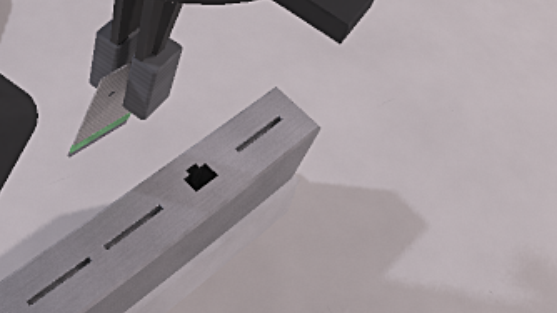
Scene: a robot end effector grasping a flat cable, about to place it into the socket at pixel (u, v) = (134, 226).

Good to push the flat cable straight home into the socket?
No. Tilt the flat cable's back end 7.9° to the left and 8.5° further from the camera, pivoting on its tip. Roll it 2.4° anticlockwise, as seen from its back end. Move the flat cable 20 mm to the right and 25 mm nearer to the camera. Then guide it straight in.
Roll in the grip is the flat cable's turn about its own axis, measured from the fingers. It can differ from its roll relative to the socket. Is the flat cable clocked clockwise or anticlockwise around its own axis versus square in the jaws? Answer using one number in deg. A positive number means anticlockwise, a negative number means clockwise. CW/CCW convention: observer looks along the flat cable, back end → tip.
-13.1
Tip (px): [97, 139]
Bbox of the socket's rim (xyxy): [103, 204, 163, 249]
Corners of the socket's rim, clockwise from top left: [103, 245], [159, 204], [163, 208], [107, 249]
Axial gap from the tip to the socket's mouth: 10 mm
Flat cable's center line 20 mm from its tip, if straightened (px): [102, 105]
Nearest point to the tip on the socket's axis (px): [138, 212]
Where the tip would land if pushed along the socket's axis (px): [94, 155]
